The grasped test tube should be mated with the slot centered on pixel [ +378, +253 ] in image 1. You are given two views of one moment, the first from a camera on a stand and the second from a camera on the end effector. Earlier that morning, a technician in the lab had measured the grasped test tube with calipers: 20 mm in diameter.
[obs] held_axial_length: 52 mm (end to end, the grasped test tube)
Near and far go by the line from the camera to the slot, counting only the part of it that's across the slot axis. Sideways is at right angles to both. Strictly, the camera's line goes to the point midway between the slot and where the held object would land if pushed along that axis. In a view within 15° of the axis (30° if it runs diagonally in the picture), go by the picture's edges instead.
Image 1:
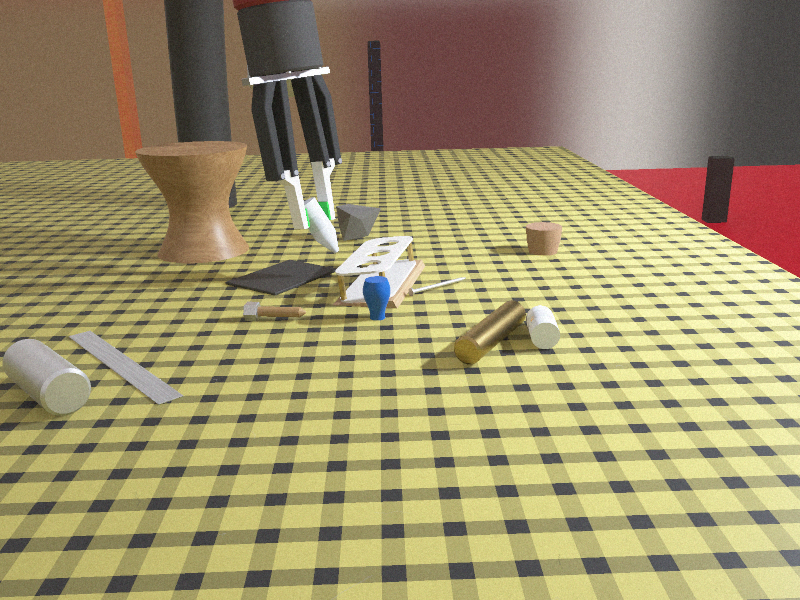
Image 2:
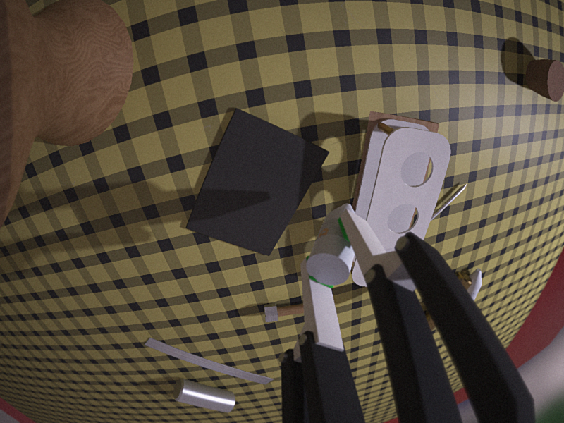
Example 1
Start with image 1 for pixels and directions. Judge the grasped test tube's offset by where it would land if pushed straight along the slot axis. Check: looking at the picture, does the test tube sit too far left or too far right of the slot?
Too far left
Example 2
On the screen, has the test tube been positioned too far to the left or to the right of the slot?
It has been positioned too far to the left.
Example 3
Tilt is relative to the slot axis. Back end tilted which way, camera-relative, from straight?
Toward the camera.
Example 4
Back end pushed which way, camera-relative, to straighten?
Away from the camera.
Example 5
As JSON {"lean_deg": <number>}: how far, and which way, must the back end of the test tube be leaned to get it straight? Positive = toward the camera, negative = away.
{"lean_deg": -2}
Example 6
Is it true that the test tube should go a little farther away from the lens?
No
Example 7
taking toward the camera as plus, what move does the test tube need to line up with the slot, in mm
+19.7 mm
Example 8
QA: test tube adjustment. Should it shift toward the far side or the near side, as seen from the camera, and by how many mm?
Near side, 19.7 mm
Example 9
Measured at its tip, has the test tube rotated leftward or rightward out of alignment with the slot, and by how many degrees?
Rightward, 23°
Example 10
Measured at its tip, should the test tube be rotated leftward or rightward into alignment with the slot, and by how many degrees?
Leftward, 23°
